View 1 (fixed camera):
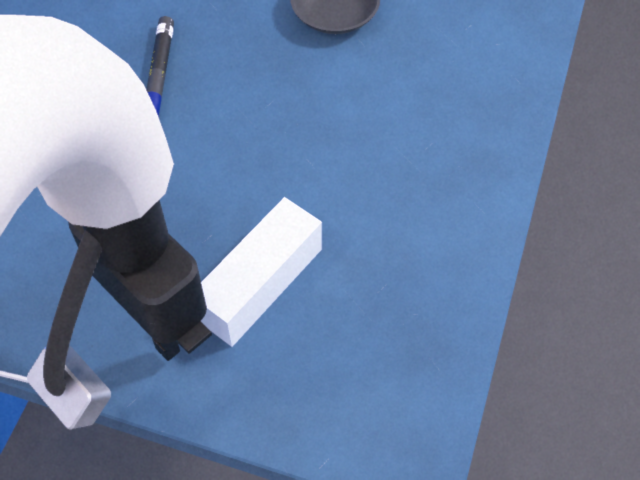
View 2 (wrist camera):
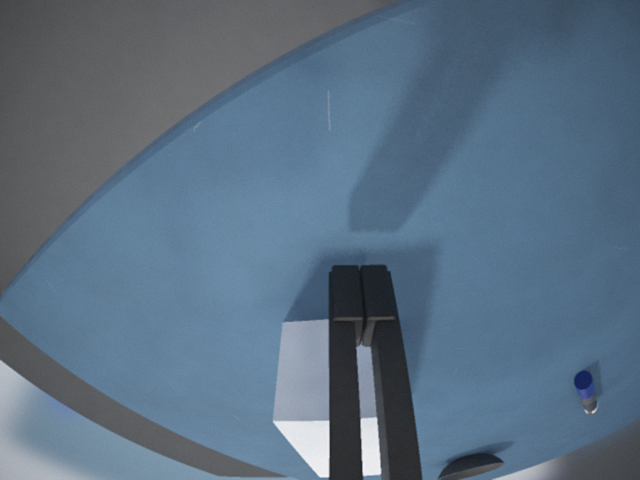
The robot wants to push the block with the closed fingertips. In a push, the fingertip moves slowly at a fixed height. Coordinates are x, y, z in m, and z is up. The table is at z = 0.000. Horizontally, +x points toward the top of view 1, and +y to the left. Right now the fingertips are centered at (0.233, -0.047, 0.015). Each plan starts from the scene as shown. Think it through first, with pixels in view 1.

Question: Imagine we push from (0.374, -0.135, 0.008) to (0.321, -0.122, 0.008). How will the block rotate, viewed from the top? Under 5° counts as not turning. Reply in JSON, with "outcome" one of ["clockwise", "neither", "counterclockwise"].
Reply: Center of mass: (258, 270)
Path: (281, 208) to (265, 260)
The line of the push goes through the center of mass.
The fingertip meets that side 65° from head-on, so it slides along it, and the force ends up left of the center of mass.
That turns it clockwise.
Answer: {"outcome": "clockwise"}

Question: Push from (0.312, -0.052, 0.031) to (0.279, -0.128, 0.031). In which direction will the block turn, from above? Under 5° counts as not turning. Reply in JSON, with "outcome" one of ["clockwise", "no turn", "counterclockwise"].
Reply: Center of mass: (258, 270)
Path: (179, 254) to (269, 289)
Looking along the push, its line passes 0.017 m right of the center of mass.
Pushing on the right turns it counterclockwise.
Answer: {"outcome": "counterclockwise"}

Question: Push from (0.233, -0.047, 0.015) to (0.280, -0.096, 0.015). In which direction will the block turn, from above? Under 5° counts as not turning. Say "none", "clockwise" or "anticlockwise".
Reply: Center of mass: (258, 270)
Path: (168, 349) to (231, 297)
The line of the push goes through the center of mass.
That leaves almost no lever to turn it.
Answer: none

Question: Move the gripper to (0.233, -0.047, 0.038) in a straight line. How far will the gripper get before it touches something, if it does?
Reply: Path of the gripper's tip: (168, 349) to (163, 337)
Height above the table: 0.015 m to 0.038 m
Nothing is in the way.
Answer: All the way

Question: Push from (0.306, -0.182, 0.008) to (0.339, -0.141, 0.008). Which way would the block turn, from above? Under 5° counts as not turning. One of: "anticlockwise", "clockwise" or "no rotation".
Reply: Center of mass: (258, 270)
Path: (334, 274) to (287, 241)
Looking along the push, its line passes 0.043 m right of the center of mass.
Pushing on the right turns it counterclockwise.
Answer: anticlockwise

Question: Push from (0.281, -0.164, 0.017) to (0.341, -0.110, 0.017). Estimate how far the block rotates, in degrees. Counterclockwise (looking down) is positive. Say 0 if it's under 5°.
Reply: Center of mass: (258, 270)
Path: (313, 295) to (250, 235)
Looking along the push, its line passes 0.020 m right of the center of mass.
Pushing on the right turns it counterclockwise.
Answer: 46

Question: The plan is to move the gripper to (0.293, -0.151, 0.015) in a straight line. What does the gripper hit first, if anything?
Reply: Path of the gripper's tip: (168, 349) to (298, 284)
Height above the table: 0.015 m to 0.015 m
After 0.034 m, a finger hits the block at (206, 320).
Answer: The block

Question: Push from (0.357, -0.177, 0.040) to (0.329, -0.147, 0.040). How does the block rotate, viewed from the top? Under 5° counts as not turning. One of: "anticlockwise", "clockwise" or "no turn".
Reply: Center of mass: (258, 270)
Path: (328, 204) to (293, 232)
The line of the push goes through the center of mass.
That leaves almost no lever to turn it.
Answer: no turn
